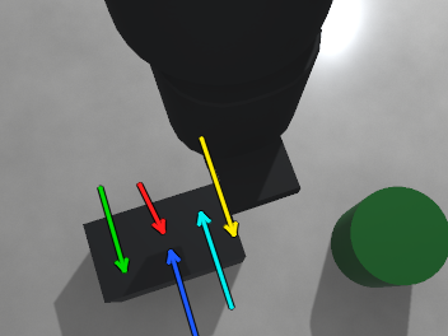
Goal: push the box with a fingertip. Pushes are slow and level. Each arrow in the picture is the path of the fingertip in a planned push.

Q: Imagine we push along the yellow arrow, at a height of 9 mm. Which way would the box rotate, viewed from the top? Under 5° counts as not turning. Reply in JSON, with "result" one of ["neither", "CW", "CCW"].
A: {"result": "CW"}
